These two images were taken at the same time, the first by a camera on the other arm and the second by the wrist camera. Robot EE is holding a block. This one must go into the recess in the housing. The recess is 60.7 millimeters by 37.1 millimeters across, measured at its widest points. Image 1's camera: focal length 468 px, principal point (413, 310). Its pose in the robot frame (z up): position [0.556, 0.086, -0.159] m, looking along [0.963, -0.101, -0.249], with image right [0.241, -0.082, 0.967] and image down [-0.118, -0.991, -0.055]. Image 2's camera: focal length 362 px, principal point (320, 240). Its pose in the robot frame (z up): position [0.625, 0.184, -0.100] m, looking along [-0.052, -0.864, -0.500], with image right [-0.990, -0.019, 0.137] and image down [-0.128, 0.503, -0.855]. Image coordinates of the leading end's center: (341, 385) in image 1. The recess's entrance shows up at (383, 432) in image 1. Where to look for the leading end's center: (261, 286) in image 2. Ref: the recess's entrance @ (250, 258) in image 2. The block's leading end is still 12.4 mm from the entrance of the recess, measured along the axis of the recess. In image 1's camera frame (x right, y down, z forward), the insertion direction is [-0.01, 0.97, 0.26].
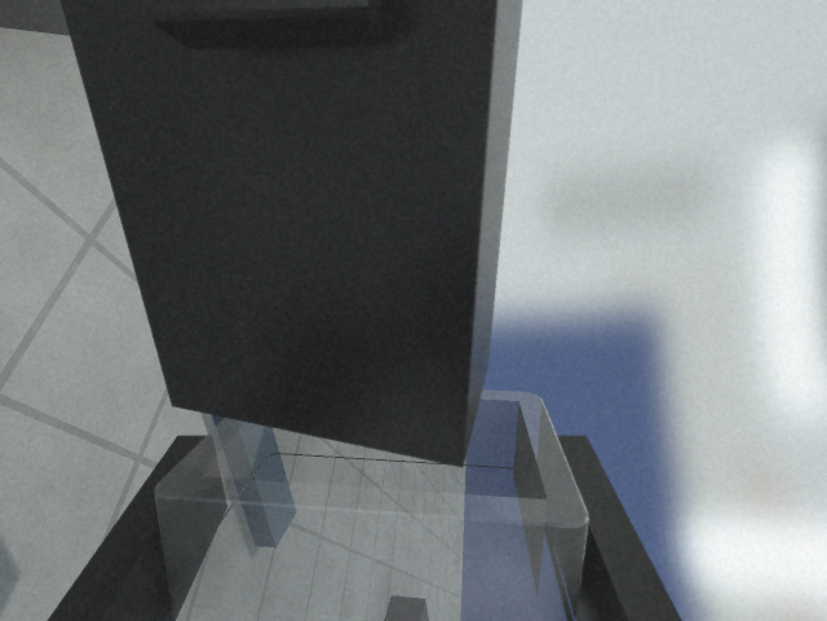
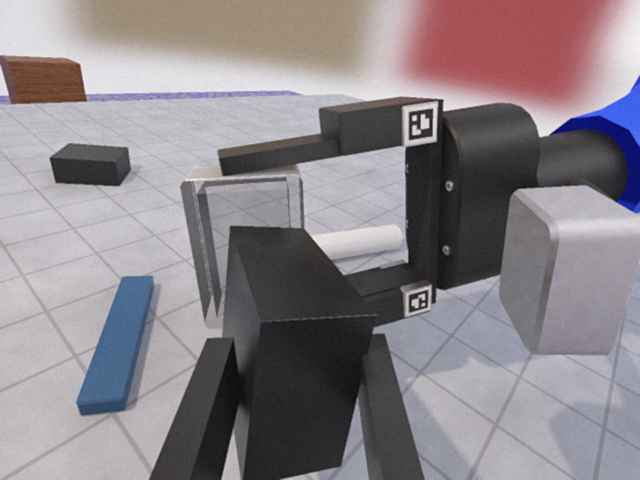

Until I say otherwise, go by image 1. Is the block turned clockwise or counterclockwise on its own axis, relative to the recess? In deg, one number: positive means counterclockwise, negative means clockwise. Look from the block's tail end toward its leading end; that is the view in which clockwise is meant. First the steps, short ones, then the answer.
Across its leading end, its midline runs from (222, 363) to (477, 409)
Matched to the recess, that would run from (209, 377) to (479, 393)
So it's rolled about 11° clockwise
Final answer: -11

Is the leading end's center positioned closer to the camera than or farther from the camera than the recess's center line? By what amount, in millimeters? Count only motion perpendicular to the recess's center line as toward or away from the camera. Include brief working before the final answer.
Image 1: leading end at (341, 385), recess at (383, 432)
Image 2: leading end at (261, 286), recess at (250, 258)
Let g be the gap along the axis, d the offset away from image 1's camera, and s the offset to the right in image 1
s ≈ -8.4 mm
In image 1 it looks 9.2 mm out along the axis: 0.87 g + 0.49 d + 0.02 s = 9.2
In image 2 it looks 5.8 mm across the axis (right is positive): -0.93 d - 0.37 s = 5.8
Solving: g = 12.4 mm, d = -2.9 mm
Final answer: closer, 2.9 mm

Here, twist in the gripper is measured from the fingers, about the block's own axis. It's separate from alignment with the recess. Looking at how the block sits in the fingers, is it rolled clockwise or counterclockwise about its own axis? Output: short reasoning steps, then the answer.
Across its leading end, its midline runs from (222, 363) to (477, 409)
Square in the fingers, that would run from (209, 376) to (479, 393)
So it's rolled about 10° clockwise
Final answer: clockwise

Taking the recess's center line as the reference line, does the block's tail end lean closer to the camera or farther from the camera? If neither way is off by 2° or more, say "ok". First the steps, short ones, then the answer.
If it were straight, the block would be seen about 66° from end-on
It's seen about 55° from end-on
Its tail end leans 66 - 55 = 11° closer to the camera, so its leading end points farther from the camera
Final answer: closer

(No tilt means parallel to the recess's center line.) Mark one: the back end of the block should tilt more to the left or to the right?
right

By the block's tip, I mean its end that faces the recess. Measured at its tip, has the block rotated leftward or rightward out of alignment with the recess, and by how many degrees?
Rightward, 2°

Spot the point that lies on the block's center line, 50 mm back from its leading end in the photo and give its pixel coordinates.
(321, 105)

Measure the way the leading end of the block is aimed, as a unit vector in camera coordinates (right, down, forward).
[-0.01, 0.90, 0.44]

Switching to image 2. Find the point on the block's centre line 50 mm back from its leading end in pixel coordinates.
(292, 366)

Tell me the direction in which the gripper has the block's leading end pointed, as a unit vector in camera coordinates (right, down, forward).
[-0.32, -0.37, 0.87]

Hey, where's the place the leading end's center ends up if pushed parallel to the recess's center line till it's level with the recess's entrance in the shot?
(262, 272)

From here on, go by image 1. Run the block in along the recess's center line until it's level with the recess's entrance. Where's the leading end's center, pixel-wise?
(342, 441)

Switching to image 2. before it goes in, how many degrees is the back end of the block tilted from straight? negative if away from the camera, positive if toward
+2°

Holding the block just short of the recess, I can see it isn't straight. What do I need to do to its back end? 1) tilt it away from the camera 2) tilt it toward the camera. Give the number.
1

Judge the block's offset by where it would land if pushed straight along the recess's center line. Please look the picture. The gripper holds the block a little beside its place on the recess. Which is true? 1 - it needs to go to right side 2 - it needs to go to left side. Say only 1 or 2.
2

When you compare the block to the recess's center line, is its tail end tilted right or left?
right

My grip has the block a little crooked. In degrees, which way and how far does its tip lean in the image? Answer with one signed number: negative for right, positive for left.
11°
